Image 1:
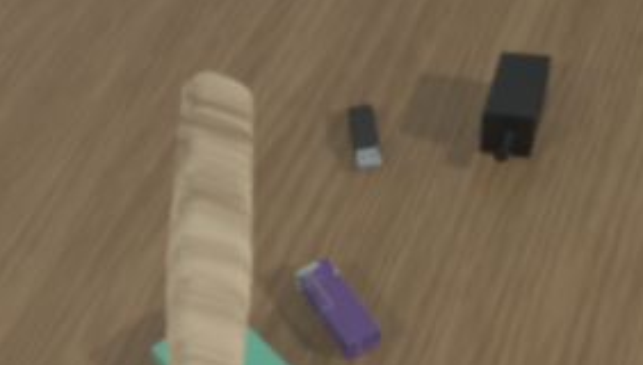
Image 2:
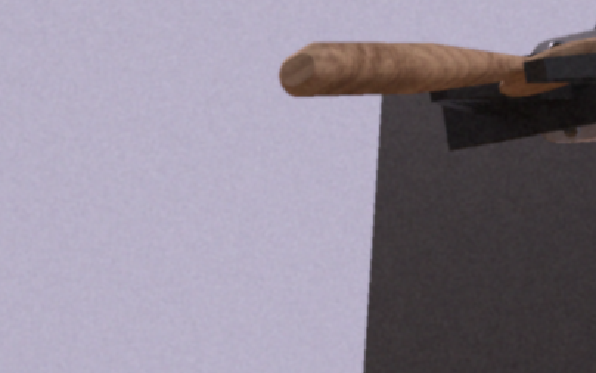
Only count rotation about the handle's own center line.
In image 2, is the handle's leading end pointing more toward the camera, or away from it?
Toward
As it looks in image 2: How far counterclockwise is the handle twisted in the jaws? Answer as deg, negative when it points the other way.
18
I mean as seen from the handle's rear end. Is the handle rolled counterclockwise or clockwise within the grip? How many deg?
18° clockwise
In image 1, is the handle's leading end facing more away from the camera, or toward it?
Away
